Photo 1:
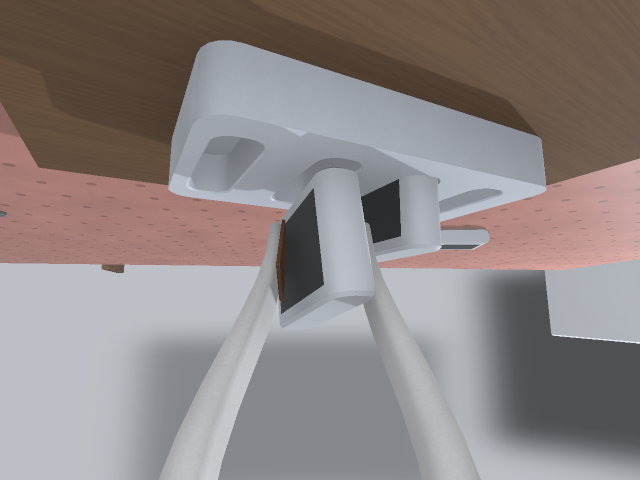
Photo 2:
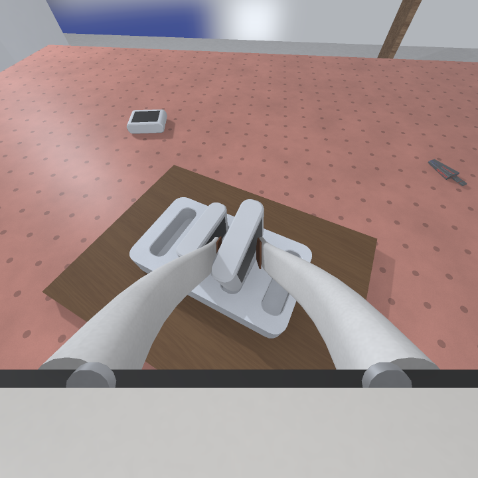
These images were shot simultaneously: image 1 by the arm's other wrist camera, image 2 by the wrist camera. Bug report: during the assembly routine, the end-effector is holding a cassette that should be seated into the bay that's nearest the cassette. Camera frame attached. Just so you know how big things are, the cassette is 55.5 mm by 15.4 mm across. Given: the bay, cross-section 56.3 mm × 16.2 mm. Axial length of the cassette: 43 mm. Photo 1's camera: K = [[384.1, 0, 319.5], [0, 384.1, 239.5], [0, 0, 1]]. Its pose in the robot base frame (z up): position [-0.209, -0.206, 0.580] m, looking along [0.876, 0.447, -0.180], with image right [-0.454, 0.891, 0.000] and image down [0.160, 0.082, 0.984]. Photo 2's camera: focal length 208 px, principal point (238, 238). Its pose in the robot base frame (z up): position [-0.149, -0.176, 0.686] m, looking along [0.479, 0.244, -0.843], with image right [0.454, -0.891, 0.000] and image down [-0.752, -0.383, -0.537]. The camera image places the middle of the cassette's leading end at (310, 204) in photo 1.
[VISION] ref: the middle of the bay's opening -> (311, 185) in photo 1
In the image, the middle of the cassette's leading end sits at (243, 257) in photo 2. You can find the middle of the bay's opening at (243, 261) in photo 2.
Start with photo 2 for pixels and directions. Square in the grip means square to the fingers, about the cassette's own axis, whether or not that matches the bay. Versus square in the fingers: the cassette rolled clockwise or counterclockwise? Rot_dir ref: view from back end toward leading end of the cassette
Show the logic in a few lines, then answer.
Across its leading end, its midline runs from (236, 254) to (251, 260)
Square in the fingers, that would run from (235, 257) to (251, 256)
So it's rolled about 24° clockwise
=> Clockwise

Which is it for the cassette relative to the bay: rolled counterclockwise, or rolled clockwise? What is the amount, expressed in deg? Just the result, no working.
3° counterclockwise

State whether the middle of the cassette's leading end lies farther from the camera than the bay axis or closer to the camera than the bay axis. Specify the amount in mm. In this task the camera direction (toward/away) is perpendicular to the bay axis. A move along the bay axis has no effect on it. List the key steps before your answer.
Photo 2: leading end at (243, 257), bay at (243, 261)
Photo 1: leading end at (310, 204), bay at (311, 185)
Let g be the gap along the axis, d the offset away from photo 2's camera, and s the offset to the right in photo 2
s ≈ 0.1 mm
In photo 2 it looks 3.6 mm out along the axis: 0.44 g + 0.9 d = 3.6
In photo 1 it looks 7.4 mm out along the axis: 0.95 g + 0.32 d - 0.01 s = 7.4
Solving: g = 7.7 mm, d = 0.2 mm
=> 0.2 mm farther

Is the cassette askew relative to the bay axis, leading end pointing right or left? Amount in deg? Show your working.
Leading end at (243, 257)
30 mm back along its center line: (239, 244)
If it were straight, that would be at (244, 236)
The difference has a component of 4.1 px left
At about 1.51 px/mm, that's 4.1 / 1.51 = 2.7 mm
Its back end leans asin(2.7 / 30) = 5° that way, so its leading end points right
=> 5° right

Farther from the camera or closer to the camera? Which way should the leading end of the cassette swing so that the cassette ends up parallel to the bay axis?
Closer

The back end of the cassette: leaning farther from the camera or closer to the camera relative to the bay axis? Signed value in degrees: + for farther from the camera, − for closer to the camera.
-12
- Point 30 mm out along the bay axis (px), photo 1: (310, 261)
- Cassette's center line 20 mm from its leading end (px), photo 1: (315, 252)
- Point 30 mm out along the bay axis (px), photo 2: (244, 242)
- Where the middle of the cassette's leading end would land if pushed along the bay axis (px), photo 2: (243, 261)
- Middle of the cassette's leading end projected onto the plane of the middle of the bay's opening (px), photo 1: (310, 185)
